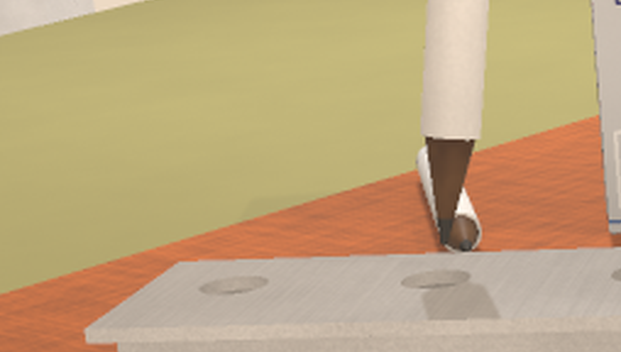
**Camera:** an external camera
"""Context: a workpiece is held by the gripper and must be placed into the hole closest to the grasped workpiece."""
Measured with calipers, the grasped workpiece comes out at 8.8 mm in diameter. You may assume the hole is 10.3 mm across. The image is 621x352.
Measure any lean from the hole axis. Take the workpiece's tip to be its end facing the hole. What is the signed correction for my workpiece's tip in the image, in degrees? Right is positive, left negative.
9°
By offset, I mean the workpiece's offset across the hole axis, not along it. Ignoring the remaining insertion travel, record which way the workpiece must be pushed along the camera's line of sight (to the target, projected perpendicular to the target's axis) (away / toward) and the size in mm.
Toward, 7.7 mm
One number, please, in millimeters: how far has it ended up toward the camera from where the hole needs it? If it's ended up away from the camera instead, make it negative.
-7.7 mm
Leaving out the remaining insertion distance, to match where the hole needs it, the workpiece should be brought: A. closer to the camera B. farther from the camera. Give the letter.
A
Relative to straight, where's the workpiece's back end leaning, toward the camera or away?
It's leaning away from the camera.
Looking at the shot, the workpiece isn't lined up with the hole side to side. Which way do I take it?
Left
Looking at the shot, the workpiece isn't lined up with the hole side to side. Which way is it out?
Right
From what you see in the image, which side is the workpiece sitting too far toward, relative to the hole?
The right
